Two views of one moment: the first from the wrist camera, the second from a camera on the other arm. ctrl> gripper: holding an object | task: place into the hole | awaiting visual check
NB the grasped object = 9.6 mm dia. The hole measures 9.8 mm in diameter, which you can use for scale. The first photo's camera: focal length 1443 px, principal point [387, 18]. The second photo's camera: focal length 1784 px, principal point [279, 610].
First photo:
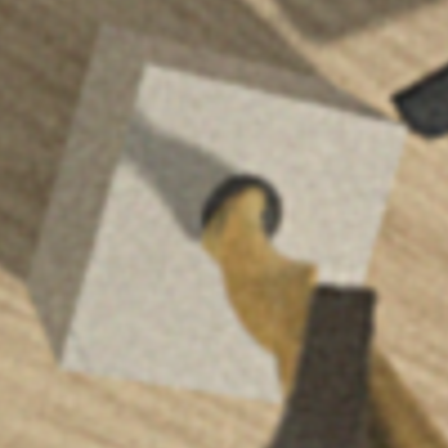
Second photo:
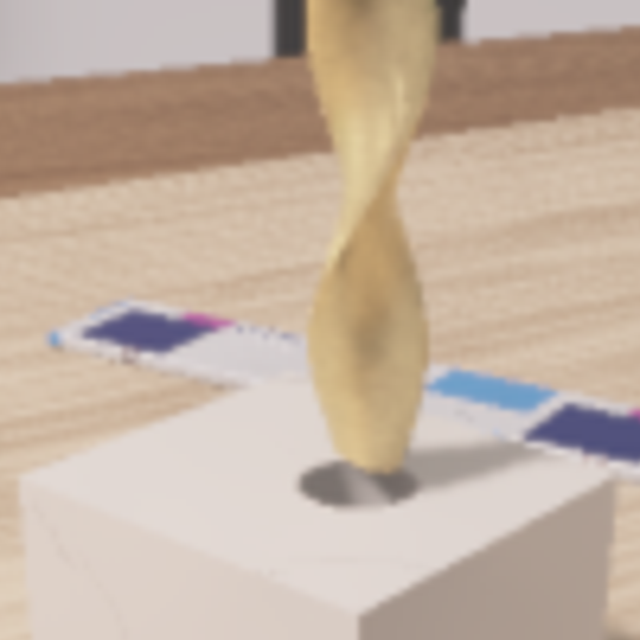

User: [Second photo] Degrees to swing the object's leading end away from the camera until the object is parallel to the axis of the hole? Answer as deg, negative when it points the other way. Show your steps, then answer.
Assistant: If it were straight, the object would be seen about 67° from end-on
It's seen about 71° from end-on
Its tail end leans 71 - 67 = 4° away from the camera, so its leading end points toward the camera
=> 4

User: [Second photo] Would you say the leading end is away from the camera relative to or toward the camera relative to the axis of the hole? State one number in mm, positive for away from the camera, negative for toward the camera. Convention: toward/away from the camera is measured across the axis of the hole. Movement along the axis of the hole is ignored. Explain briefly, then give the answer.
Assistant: The second photo: leading end at [366, 453], hole at [357, 483]
The first photo: leading end at [232, 221], hole at [242, 214]
Let g be the gap along the axis, d the offset away from the second photo's camera, and s the offset to the right in the second photo
s ≈ 0.6 mm
In the second photo it looks 2.4 mm out along the axis: 0.92 g + 0.4 d = 2.4
In the first photo it looks -1.3 mm across the axis (right is positive): -0.95 d + 0.32 s = -1.3
Solving: g = 1.9 mm, d = 1.6 mm
=> 1.6
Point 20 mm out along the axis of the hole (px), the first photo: [295, 269]
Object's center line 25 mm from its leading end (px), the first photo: [285, 304]
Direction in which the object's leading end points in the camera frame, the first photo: [-0.31, -0.19, 0.93]
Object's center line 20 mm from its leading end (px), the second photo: [369, 200]
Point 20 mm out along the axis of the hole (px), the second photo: [362, 236]
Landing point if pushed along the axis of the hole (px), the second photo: [366, 475]
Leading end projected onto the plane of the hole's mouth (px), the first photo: [228, 216]
